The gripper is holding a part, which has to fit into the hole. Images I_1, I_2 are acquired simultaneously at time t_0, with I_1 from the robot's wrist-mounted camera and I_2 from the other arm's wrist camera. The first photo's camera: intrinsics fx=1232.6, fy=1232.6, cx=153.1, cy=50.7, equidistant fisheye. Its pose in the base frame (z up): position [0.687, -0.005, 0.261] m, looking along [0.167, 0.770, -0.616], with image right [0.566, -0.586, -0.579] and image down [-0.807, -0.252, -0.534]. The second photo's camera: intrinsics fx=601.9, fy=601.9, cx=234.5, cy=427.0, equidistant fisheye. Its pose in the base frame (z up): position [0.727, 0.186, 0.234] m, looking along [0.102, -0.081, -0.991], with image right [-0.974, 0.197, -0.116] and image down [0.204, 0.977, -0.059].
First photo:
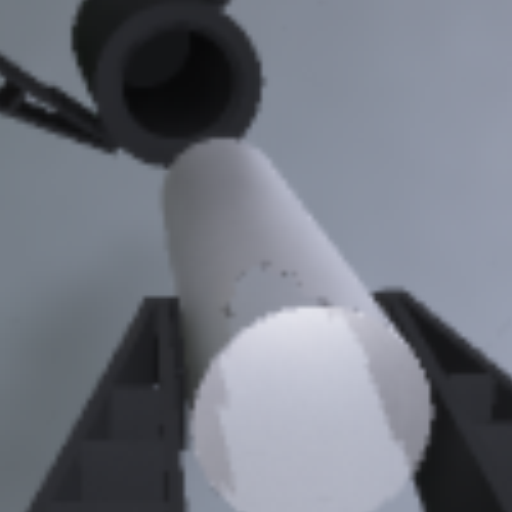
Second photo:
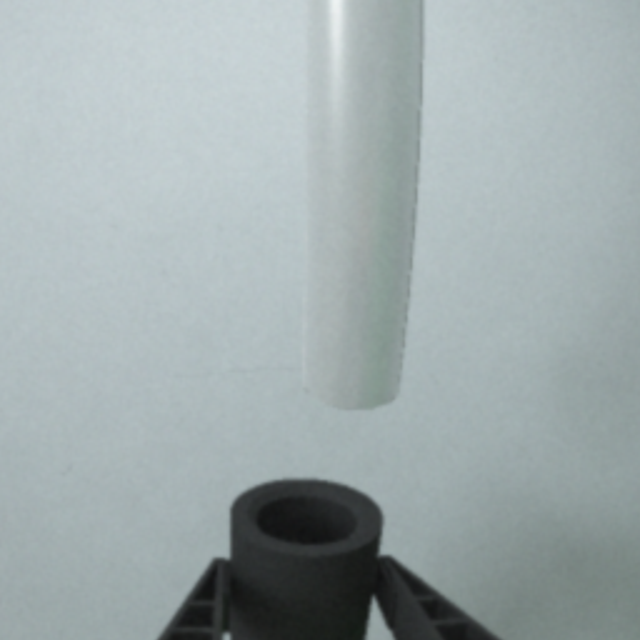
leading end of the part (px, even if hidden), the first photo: (221, 197)
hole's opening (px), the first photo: (179, 86)
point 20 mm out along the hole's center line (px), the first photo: (195, 106)
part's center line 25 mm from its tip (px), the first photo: (231, 221)
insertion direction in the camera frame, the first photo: [-0.14, -0.18, 0.97]
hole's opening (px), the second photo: (307, 512)
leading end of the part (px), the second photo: (350, 388)
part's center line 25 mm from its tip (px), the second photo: (357, 292)
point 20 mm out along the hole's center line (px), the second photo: (311, 436)
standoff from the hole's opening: 27 mm
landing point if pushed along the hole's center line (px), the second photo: (343, 486)
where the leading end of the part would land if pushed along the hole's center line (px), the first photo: (197, 161)

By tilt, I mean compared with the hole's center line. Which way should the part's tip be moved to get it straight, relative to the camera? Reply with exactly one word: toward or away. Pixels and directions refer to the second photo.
toward

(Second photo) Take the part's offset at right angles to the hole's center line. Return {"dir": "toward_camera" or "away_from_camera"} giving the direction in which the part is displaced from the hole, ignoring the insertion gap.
{"dir": "away_from_camera"}

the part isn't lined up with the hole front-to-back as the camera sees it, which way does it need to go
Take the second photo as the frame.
forward, toward the camera

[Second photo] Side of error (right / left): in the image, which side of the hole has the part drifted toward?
Right

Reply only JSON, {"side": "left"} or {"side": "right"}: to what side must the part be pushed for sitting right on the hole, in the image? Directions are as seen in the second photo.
{"side": "left"}

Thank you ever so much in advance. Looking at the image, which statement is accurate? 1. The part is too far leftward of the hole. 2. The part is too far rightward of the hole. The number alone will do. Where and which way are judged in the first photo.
2

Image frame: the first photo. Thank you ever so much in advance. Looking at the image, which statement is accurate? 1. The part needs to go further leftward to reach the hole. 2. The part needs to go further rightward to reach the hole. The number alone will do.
1
